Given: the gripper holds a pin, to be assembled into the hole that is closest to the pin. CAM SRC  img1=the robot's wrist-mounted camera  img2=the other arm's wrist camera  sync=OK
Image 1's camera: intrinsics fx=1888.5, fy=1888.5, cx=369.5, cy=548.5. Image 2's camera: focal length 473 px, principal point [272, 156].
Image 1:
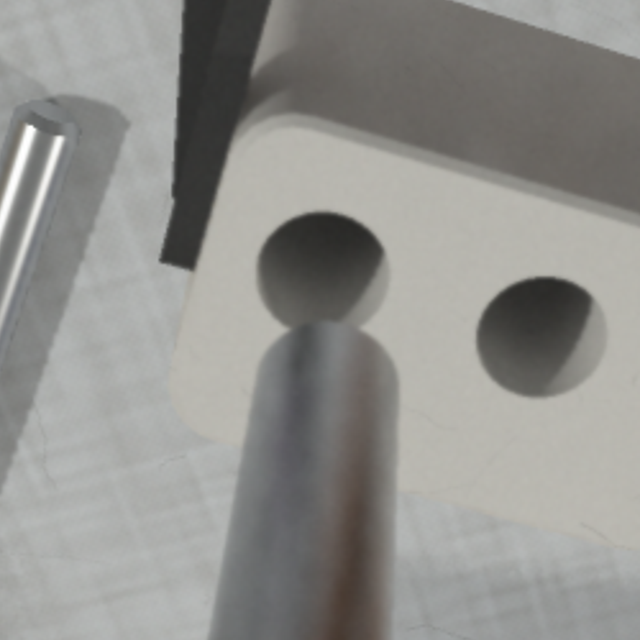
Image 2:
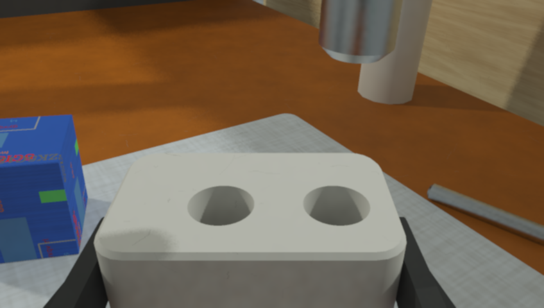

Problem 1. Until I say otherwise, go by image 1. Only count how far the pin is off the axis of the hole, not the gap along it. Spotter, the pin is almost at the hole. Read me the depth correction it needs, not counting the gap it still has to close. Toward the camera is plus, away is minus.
-4.1 mm

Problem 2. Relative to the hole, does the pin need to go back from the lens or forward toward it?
Back from the lens, 4.1 mm.

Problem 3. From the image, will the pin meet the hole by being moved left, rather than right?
Yes
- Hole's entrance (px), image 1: [322, 275]
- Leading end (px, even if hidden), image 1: [328, 379]
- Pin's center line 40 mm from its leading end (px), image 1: [304, 605]
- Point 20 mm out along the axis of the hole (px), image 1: [320, 349]
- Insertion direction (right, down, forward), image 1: [-0.01, -0.50, 0.87]
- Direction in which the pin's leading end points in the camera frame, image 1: [0.02, -0.50, 0.87]
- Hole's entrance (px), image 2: [336, 204]
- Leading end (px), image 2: [354, 54]
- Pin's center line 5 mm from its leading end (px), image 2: [358, 26]
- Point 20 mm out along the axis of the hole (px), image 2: [343, 124]
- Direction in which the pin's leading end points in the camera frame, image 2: [-0.03, 0.86, 0.50]
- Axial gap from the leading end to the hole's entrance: 35.9 mm
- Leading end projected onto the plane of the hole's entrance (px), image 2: [339, 216]
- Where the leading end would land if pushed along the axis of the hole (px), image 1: [331, 241]
